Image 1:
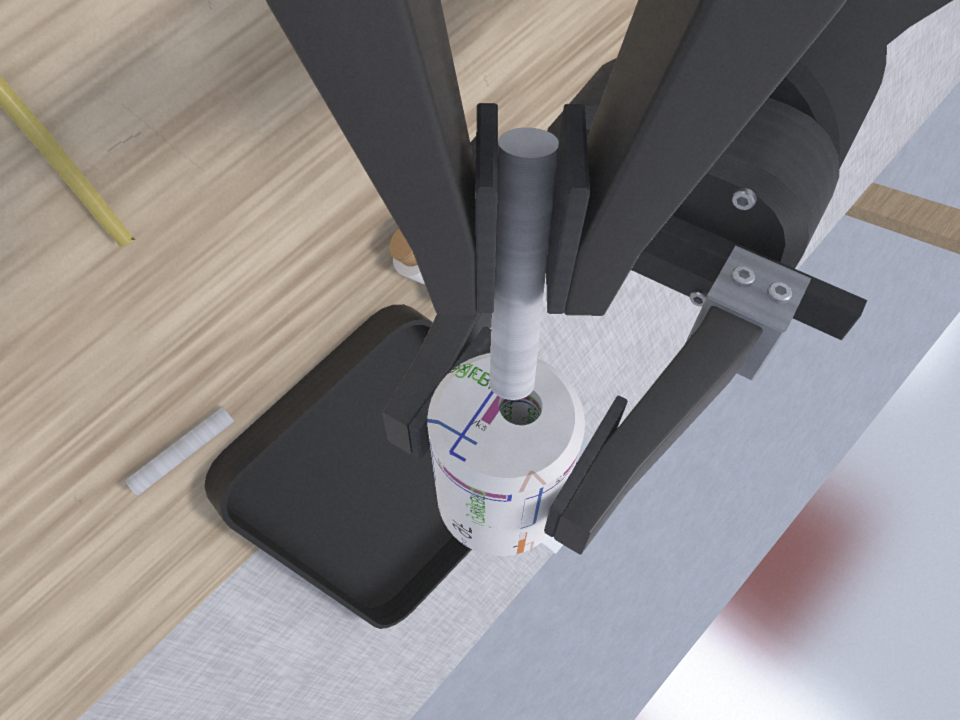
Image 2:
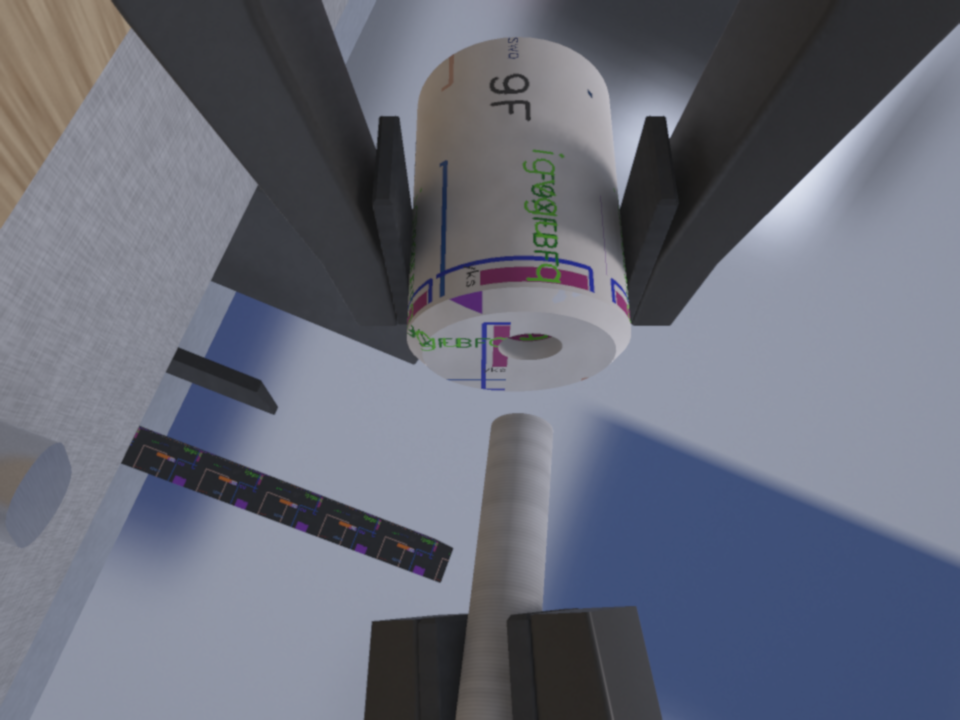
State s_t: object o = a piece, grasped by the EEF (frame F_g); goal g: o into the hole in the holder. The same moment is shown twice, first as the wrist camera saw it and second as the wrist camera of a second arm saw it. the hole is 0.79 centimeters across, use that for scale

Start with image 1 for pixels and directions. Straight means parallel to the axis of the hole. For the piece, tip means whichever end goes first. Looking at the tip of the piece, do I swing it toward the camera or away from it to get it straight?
Away
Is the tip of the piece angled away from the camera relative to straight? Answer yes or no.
no
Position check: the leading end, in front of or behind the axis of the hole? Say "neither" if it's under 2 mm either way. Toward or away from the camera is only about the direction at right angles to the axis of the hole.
neither
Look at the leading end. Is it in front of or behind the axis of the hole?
In front
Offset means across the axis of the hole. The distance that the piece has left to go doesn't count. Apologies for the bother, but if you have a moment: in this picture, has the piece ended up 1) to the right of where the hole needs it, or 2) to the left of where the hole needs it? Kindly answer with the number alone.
2
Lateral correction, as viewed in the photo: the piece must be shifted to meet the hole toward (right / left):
Right
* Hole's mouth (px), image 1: [520, 405]
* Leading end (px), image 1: [511, 383]
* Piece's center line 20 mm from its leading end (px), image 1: [518, 290]
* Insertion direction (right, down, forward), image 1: [0.00, 0.52, 0.86]
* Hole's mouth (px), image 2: [530, 347]
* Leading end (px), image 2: [522, 429]
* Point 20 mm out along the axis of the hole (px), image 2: [535, 509]
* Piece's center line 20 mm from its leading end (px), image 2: [506, 595]
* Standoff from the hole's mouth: 10 mm
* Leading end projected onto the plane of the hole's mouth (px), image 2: [520, 353]
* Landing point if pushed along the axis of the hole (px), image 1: [509, 410]
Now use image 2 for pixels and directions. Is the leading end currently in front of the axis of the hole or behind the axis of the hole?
Behind
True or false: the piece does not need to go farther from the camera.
True
